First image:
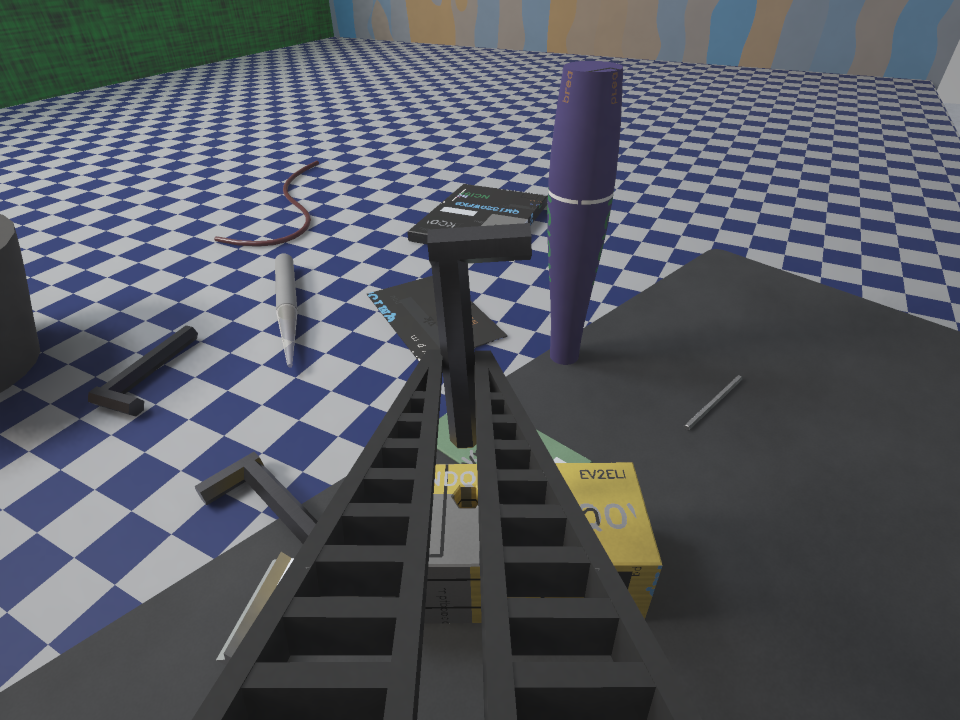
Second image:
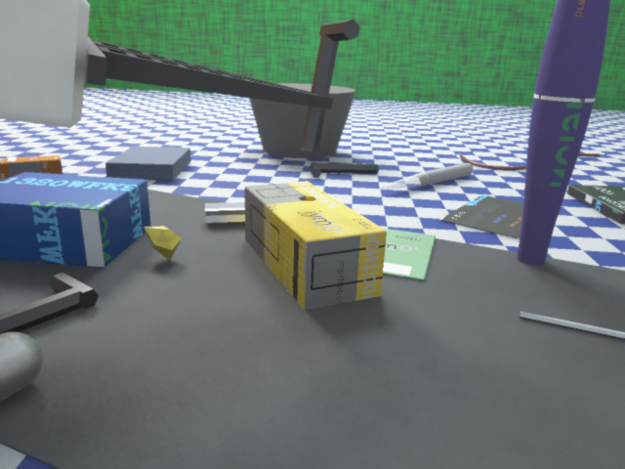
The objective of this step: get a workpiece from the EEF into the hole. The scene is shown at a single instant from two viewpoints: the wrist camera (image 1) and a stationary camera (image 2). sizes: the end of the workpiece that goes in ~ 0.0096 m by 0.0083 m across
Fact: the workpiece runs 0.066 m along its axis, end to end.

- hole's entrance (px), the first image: (467, 496)
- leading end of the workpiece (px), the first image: (465, 441)
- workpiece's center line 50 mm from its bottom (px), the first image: (451, 286)
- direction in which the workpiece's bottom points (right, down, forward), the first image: [0.06, 0.89, 0.45]
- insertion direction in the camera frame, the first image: [0.01, 0.79, 0.61]
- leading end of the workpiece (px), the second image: (308, 150)
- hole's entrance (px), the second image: (307, 198)
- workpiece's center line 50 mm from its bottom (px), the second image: (327, 54)
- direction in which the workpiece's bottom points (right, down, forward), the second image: [-0.19, 0.96, 0.23]
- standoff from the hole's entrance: 26.7 mm
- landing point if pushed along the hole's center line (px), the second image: (307, 198)
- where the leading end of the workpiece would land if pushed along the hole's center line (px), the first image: (467, 497)

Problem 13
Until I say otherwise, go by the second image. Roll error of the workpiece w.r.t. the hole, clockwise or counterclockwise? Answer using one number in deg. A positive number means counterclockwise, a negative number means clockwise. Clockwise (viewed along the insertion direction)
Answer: +1

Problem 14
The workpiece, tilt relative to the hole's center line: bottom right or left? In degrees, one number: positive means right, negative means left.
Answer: -9

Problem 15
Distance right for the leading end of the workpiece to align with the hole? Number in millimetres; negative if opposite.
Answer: +0.3

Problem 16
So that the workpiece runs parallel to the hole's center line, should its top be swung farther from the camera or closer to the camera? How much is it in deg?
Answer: closer, 7°

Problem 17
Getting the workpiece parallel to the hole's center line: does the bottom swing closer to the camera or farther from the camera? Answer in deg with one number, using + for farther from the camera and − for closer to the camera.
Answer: +7
